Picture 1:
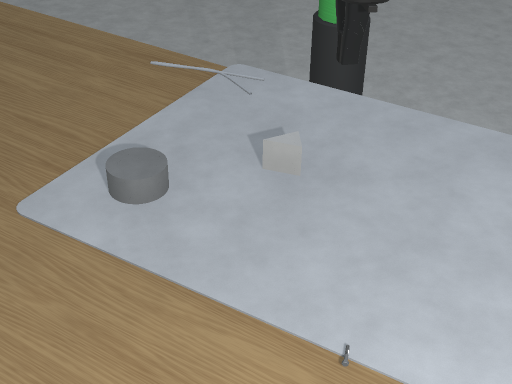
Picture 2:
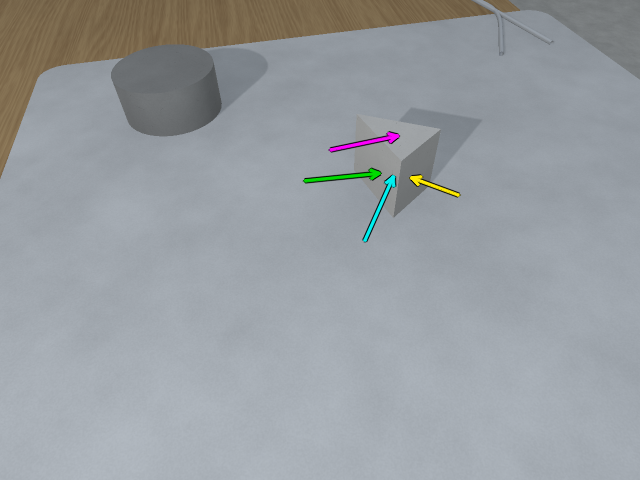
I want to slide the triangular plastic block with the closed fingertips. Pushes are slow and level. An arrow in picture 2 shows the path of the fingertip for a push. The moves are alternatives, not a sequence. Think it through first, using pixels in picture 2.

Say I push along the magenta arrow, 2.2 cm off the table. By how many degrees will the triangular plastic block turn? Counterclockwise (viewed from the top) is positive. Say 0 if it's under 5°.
Center of mass: [395, 163]
Path: [331, 149] to [397, 136]
Looking along the push, its line passes 1.7 cm left of the center of mass.
Pushing on the left turns it clockwise.
Answer: -74

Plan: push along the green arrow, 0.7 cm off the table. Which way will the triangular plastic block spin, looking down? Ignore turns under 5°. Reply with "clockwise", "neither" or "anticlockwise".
Center of mass: [395, 163]
Path: [305, 180] to [379, 173]
Looking along the push, its line passes 0.7 cm left of the center of mass.
Pushing on the left turns it clockwise.
Answer: clockwise
